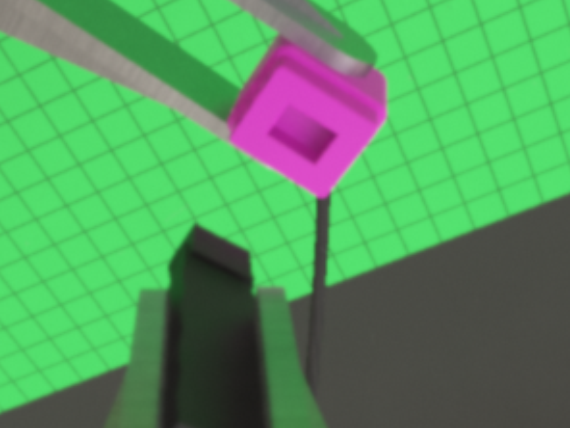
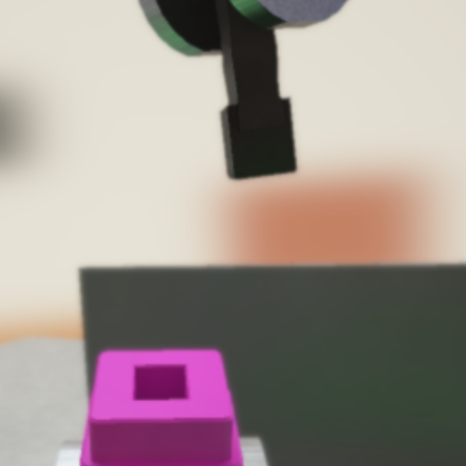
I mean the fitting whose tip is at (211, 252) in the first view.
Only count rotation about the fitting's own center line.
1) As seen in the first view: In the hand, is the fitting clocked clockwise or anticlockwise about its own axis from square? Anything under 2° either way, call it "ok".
Clockwise
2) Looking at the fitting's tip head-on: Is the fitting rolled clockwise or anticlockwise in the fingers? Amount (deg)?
Anticlockwise, 31°
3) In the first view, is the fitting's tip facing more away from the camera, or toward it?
Away
